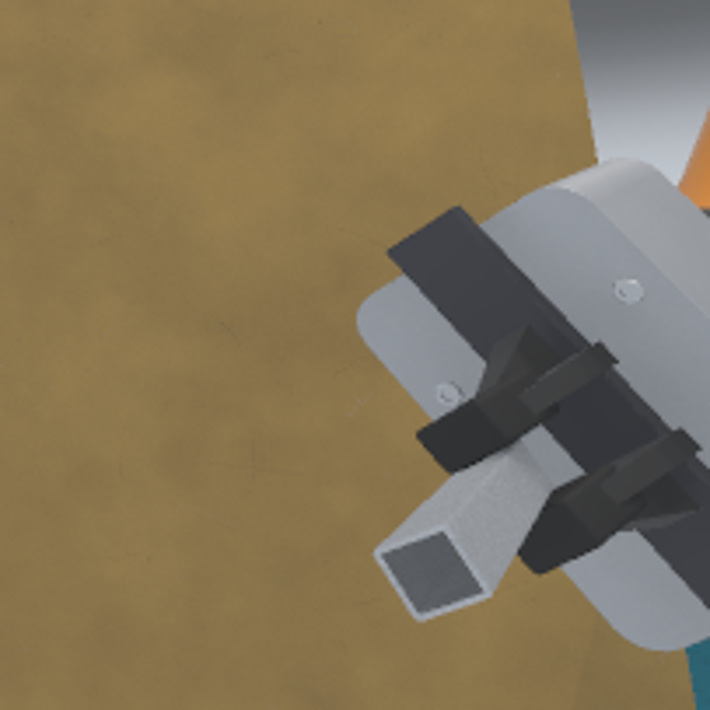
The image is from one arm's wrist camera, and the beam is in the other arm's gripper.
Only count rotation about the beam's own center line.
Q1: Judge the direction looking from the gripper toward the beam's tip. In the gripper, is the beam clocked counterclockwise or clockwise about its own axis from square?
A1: Counterclockwise
